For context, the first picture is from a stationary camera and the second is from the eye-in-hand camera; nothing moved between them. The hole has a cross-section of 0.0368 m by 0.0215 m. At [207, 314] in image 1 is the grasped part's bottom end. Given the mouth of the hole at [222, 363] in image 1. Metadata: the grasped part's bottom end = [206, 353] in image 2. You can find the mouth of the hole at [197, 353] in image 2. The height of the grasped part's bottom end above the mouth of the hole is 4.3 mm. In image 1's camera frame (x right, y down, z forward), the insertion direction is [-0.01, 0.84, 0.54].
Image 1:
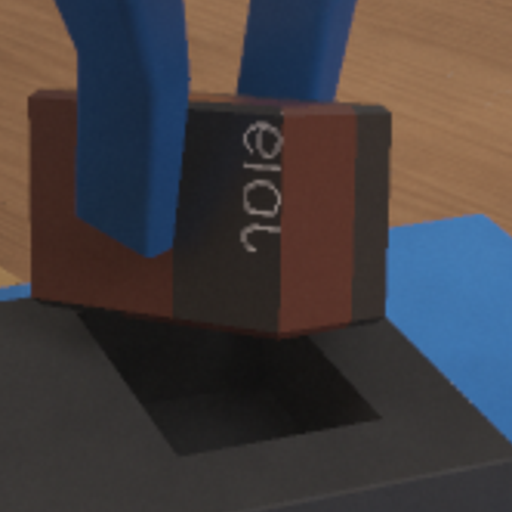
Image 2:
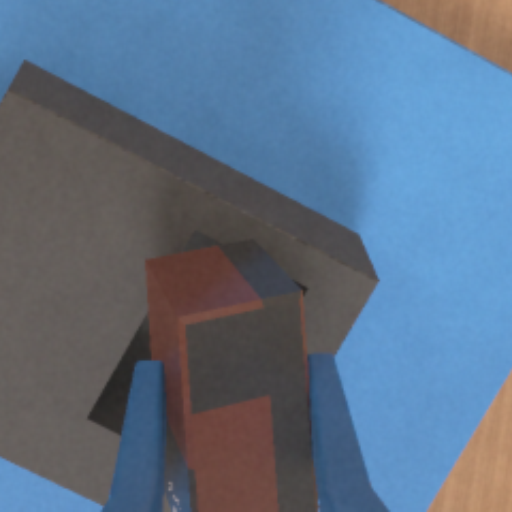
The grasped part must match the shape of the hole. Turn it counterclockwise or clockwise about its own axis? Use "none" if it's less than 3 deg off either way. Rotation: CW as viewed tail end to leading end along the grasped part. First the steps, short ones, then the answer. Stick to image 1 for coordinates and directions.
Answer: Across its leading end, its midline runs from [95, 298] to [327, 331]
Matched to the hole, that would run from [163, 294] to [257, 336]
So it's rolled about 32° counterclockwise
Answer: Clockwise
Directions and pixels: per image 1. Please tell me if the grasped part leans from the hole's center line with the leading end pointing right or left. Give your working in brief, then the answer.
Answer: Leading end at [207, 314]
20 mm back along its center line: [208, 118]
If it were straight, that would be at [197, 129]
The difference has a component of 11.5 px right
At about 9.89 px/mm, that's 11.5 / 9.89 = 1.2 mm
Its tail end leans asin(1.2 / 20) = 3° that way, so its leading end points left
Answer: Left
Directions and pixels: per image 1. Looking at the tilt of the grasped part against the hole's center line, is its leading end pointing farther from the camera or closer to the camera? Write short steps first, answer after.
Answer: If it were straight, the grasped part would be seen about 66° from end-on
It's seen about 82° from end-on
Its tail end leans 82 - 66 = 16° farther from the camera, so its leading end points closer to the camera
Answer: Closer
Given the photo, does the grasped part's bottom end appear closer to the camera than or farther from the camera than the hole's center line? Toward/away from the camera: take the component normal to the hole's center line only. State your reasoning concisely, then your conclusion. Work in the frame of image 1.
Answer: Image 1: leading end at [207, 314], hole at [222, 363]
Image 2: leading end at [206, 353], hole at [197, 353]
Let g be the gap along the axis, d the offset away from image 1's camera, and s the offset to the right in image 1
s ≈ -1.3 mm
In image 1 it looks 5.2 mm out along the axis: 0.9 g + 0.43 d = 5.2
In image 2 it looks 0.0 mm out along the axis: 0.57 g - 0.54 d + 0.62 s = 0.0
Solving: g = 4.3 mm, d = 3.1 mm
Answer: Farther
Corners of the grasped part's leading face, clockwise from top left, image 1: [42, 305], [145, 292], [374, 323], [277, 339]
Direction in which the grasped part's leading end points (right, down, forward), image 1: [-0.04, 0.96, 0.28]
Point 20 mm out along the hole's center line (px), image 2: [201, 445]
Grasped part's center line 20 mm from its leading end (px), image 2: [247, 423]
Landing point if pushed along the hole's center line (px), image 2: [205, 336]
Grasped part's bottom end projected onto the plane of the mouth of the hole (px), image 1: [209, 351]
